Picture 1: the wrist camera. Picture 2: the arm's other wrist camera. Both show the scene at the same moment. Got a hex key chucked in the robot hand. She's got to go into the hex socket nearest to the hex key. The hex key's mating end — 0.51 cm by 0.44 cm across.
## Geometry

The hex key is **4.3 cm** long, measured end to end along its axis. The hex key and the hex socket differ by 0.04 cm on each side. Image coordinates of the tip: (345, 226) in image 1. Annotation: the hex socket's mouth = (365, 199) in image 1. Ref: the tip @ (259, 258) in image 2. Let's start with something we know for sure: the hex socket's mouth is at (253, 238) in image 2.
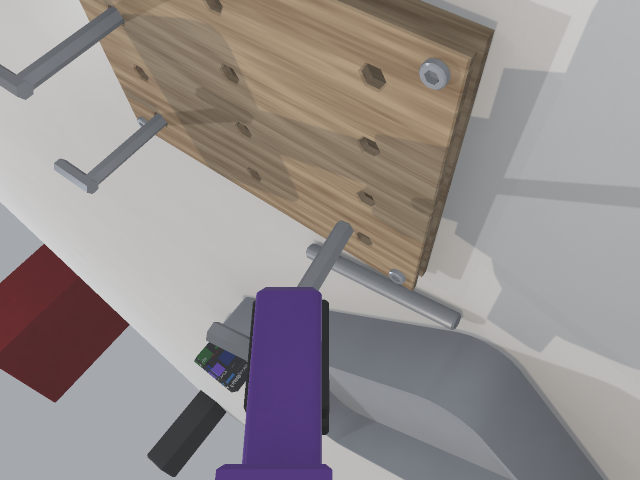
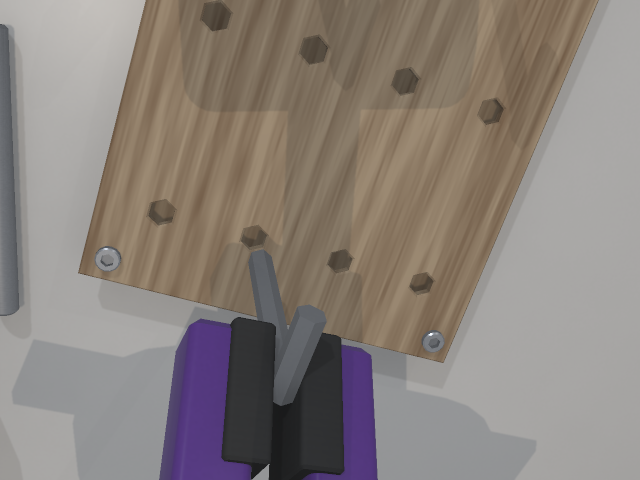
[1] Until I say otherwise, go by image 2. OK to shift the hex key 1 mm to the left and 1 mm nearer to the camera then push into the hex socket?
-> No. Tilt the hex key's tail end 10 degrees nearer to the camera, pivoting on its tip. Then make that move, and push it straight in.
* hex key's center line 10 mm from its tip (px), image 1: (327, 255)
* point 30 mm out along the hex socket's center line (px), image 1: (297, 282)
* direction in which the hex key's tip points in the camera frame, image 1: [0.45, -0.73, 0.51]
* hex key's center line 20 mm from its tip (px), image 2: (270, 312)
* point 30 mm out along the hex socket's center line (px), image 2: (262, 290)
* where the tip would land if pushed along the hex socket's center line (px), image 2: (256, 242)
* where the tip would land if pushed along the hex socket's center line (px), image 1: (368, 198)
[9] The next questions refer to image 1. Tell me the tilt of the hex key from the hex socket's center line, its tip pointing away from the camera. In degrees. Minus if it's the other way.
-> 8
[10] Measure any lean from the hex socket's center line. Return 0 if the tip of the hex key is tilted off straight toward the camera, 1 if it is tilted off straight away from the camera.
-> 1
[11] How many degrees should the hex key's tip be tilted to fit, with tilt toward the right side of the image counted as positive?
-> 7°
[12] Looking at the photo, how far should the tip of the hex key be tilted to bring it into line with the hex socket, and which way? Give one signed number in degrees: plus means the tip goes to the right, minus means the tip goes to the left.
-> 7°
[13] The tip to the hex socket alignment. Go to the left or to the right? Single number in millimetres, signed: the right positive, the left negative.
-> 0
